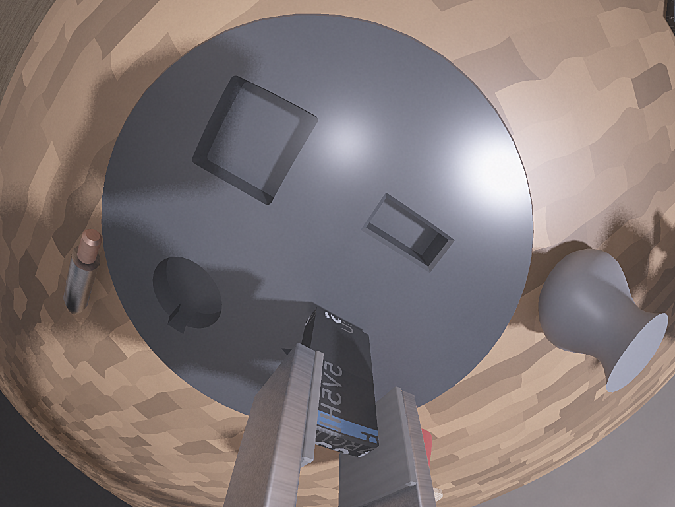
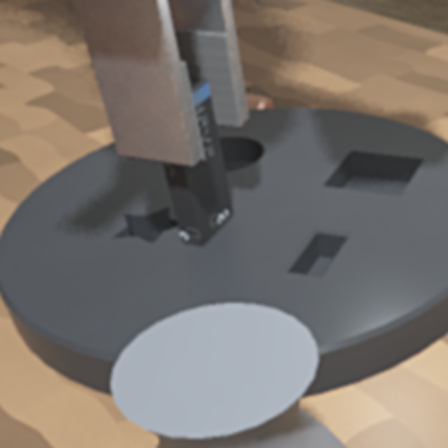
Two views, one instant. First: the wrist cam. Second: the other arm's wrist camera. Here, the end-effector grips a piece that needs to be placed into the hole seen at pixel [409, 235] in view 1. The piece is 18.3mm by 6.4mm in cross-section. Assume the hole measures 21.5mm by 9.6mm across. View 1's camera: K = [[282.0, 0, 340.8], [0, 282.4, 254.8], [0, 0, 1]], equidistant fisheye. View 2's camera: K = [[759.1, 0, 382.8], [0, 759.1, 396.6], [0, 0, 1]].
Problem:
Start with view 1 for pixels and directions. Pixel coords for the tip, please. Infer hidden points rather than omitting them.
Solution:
[337, 327]
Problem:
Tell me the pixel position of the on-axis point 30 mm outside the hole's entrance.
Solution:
[445, 292]
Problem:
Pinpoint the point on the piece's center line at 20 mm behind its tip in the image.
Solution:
[335, 376]
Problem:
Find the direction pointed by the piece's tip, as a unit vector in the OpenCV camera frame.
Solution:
[0.02, -0.39, 0.92]
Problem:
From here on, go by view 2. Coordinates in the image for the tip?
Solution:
[208, 225]
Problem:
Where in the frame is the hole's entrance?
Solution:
[317, 251]
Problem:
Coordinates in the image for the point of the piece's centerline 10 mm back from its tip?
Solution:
[201, 194]
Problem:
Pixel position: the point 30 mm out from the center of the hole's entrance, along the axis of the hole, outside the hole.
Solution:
[306, 147]
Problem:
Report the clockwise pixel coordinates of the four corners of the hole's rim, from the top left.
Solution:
[316, 229], [347, 233], [319, 274], [286, 269]
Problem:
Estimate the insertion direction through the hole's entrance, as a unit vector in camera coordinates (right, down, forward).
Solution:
[0.04, 0.73, 0.68]
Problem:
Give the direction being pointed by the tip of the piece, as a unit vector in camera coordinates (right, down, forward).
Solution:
[0.04, 0.73, 0.68]
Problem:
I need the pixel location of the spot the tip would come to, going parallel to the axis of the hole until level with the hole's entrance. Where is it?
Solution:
[209, 231]
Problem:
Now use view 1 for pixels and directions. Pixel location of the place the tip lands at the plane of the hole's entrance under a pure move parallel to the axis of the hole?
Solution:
[337, 323]
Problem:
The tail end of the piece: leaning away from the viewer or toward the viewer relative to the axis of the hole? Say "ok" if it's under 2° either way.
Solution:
ok
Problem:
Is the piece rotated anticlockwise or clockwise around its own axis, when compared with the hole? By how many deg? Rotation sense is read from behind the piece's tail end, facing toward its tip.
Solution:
2° clockwise
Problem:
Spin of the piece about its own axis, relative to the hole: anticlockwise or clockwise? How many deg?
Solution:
2° clockwise
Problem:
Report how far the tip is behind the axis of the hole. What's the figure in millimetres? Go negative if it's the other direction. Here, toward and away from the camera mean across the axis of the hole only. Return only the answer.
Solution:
24
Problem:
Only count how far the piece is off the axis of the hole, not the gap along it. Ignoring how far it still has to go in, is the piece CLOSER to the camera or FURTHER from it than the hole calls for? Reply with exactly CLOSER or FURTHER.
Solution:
FURTHER
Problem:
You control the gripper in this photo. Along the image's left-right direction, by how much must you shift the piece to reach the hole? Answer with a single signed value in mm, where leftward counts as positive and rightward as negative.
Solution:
-24 mm
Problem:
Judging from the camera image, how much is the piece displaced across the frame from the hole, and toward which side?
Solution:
24 mm toward the left
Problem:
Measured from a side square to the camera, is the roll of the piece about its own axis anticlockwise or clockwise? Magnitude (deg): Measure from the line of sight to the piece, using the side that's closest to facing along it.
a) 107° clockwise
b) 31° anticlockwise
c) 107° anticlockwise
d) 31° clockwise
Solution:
d
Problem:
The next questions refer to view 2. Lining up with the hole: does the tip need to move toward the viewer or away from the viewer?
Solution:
toward
